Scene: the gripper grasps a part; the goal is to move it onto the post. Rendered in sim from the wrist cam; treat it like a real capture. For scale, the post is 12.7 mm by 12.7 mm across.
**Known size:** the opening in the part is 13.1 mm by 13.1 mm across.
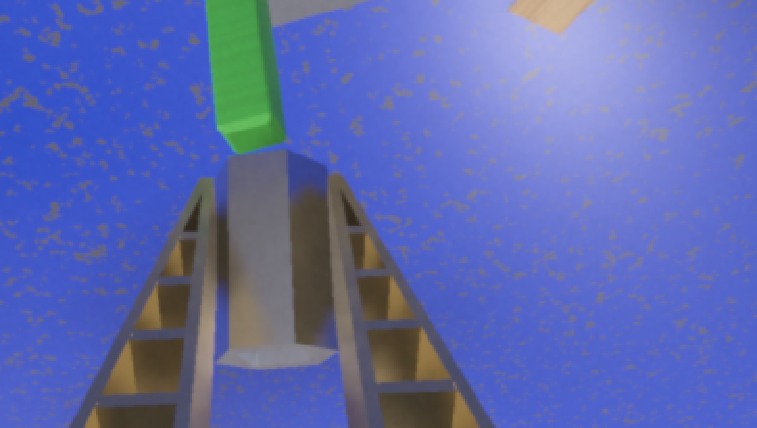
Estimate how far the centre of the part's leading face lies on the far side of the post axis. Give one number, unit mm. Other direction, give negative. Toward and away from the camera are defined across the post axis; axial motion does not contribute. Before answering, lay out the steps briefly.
Leading end at x=270, y=172, post at x=253, y=139
Gap along the axis ≈ 5.9 mm
Pushed straight on, it lands at x=267, y=149
Its miss has a component of 12.0 px away from the camera
Scale that way ≈ 2.25 px/mm
Offset = 12.0 / 2.25 = 5.3 mm
=> 5.3
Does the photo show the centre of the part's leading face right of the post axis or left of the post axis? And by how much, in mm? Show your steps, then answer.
Leading end at x=270, y=172, post at x=253, y=139
Gap along the axis ≈ 5.9 mm
Pushed straight on, it lands at x=267, y=149
Its miss has a component of 12.1 px right
Scale that way ≈ 4.51 px/mm
Offset = 12.1 / 4.51 = 2.7 mm
=> 2.7 mm right
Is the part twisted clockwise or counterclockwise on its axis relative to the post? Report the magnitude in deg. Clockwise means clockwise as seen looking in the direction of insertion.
3° clockwise
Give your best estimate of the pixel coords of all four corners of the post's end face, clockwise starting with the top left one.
x=222, y=133, x=269, y=121, x=283, y=144, x=239, y=155
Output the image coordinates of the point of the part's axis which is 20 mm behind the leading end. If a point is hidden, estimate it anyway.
x=272, y=258
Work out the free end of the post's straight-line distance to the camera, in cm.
17.9 cm
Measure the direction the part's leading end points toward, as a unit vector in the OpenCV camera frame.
[-0.05, -0.90, 0.43]
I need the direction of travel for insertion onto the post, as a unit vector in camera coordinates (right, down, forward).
[-0.14, -0.86, 0.48]
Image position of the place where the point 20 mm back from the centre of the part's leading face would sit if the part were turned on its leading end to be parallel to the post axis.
x=280, y=255
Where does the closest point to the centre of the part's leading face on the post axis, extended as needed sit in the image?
x=256, y=162
